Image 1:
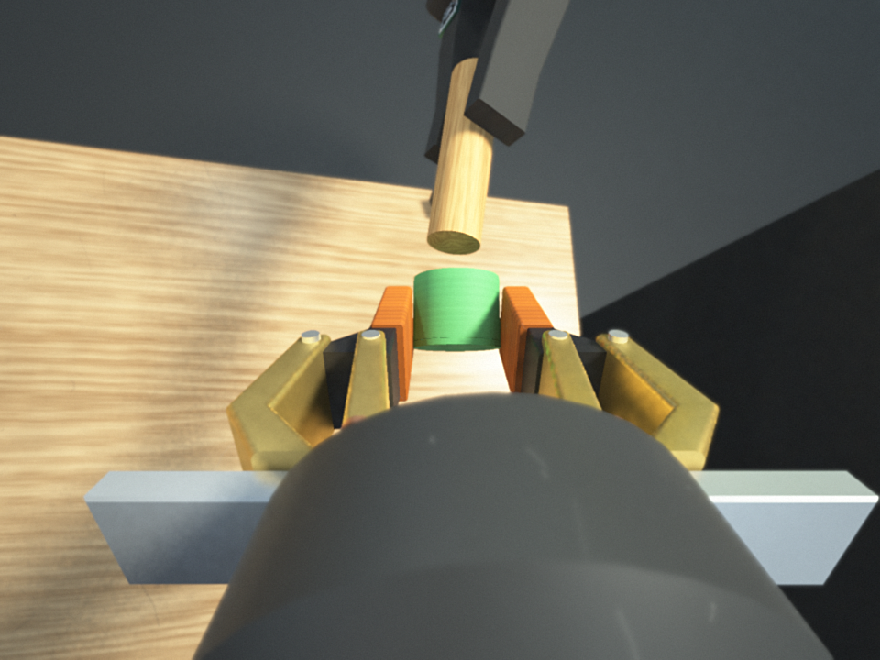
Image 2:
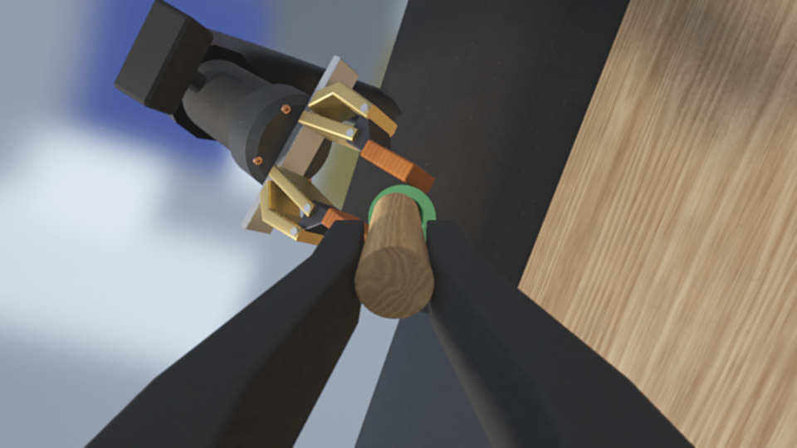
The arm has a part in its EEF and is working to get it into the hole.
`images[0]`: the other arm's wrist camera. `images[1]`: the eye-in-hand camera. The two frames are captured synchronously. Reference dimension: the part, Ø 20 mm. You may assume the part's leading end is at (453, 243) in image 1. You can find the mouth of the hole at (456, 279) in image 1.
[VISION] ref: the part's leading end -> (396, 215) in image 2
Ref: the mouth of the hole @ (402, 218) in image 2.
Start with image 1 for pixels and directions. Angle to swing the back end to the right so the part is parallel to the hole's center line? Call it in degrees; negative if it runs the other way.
-7
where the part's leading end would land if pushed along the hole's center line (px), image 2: (396, 212)
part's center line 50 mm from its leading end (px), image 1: (469, 127)

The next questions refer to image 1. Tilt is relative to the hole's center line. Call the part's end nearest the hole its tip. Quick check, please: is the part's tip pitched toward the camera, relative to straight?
Yes

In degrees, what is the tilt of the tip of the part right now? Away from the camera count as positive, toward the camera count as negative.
-5°
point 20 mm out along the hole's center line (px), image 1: (455, 228)
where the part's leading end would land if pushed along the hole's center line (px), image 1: (453, 276)

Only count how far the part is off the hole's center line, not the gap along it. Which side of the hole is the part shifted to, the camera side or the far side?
The camera side, 3.8 mm.
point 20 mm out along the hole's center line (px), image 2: (402, 223)
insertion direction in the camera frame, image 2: [0.01, -0.11, 0.99]
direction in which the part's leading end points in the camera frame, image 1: [-0.13, 0.97, -0.21]
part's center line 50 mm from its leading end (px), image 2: (395, 253)

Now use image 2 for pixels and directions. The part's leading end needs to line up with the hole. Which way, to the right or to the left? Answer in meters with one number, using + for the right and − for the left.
0.0027

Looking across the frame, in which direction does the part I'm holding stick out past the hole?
To the left.
